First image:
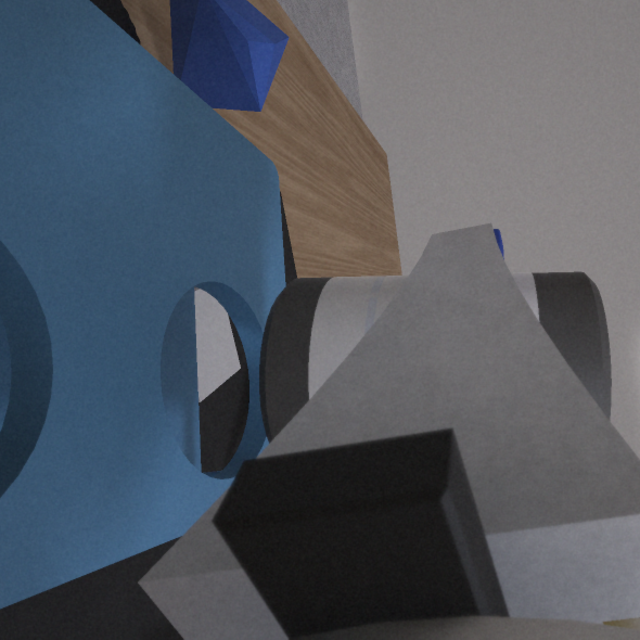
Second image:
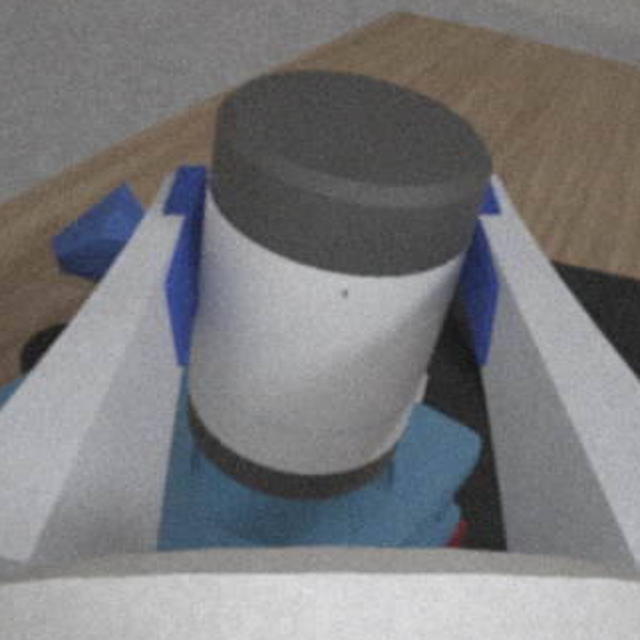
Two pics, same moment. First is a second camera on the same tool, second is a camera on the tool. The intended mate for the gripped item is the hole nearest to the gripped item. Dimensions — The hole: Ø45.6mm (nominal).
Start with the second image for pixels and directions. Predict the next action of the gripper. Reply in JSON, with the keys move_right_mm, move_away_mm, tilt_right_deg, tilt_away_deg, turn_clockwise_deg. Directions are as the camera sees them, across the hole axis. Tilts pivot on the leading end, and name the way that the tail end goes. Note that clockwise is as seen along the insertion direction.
{"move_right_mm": 0.1, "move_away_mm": 2.0, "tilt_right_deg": -7, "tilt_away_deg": -1, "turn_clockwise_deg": 0}
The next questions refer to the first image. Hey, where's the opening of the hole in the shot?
[226, 378]
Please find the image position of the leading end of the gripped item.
[294, 373]
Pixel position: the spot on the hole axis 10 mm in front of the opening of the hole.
[267, 372]
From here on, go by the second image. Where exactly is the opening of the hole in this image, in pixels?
[292, 464]
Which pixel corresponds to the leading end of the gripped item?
[292, 420]
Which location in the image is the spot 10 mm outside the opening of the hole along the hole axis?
[293, 435]
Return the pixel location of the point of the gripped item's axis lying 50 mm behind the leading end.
[338, 216]
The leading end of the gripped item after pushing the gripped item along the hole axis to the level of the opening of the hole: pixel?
[291, 471]
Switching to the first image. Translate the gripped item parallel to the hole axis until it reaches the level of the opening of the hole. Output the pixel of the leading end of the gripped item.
[222, 382]
